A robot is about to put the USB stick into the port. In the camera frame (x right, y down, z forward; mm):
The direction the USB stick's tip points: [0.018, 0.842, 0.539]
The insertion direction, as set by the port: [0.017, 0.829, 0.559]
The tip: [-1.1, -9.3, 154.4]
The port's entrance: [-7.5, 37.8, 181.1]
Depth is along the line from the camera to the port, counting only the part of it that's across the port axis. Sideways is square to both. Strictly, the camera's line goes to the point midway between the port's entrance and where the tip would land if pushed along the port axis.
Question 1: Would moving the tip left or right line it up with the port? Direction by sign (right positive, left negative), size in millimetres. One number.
-7

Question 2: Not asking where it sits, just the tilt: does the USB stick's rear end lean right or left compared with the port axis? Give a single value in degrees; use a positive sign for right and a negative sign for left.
0

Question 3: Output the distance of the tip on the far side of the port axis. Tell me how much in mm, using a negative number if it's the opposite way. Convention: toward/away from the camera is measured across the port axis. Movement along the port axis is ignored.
4

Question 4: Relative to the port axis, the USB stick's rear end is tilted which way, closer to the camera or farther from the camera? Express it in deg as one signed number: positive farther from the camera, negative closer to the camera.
1
